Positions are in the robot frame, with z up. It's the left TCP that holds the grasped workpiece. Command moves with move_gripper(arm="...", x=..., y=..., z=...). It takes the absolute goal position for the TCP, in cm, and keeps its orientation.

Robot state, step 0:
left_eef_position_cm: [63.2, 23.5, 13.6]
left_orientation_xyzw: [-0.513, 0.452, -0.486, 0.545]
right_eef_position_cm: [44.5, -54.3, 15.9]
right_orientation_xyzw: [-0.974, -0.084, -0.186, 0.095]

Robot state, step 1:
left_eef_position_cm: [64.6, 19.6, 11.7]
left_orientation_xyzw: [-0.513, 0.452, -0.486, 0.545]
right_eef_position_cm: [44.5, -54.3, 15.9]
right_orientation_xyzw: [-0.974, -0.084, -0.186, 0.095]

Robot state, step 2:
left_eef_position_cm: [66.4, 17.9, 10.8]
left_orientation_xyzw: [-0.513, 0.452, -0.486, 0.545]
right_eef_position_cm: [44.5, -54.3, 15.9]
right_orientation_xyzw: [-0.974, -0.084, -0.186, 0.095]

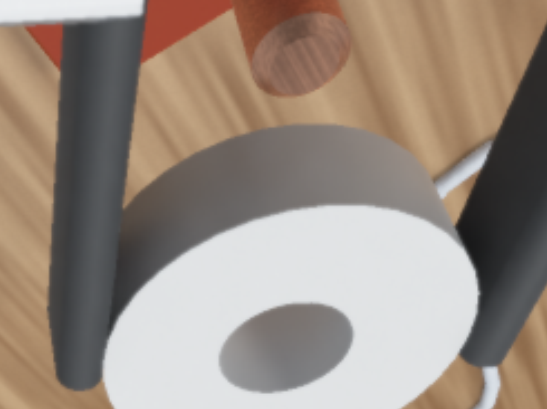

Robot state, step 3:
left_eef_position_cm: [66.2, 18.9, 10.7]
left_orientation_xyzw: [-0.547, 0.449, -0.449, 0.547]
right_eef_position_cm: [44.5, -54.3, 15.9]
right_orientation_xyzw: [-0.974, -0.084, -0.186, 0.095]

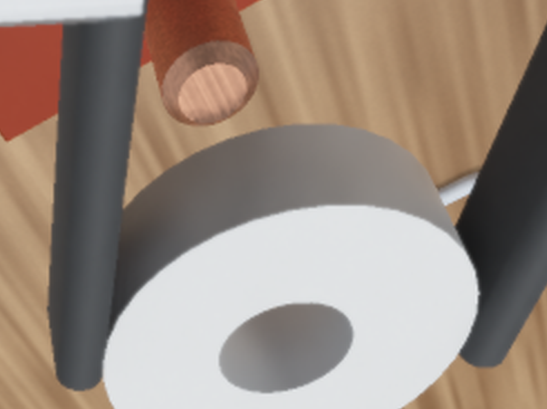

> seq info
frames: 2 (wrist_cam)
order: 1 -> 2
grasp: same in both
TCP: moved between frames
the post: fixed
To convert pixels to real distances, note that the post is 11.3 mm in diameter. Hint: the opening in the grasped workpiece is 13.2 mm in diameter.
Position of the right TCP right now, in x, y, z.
[44.5, -54.3, 15.9]
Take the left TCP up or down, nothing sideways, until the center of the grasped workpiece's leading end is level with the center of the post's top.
move_gripper(arm="left", x=66.2, y=18.9, z=8.2)
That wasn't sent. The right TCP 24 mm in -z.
move_gripper(arm="right", x=44.5, y=-54.3, z=13.5)
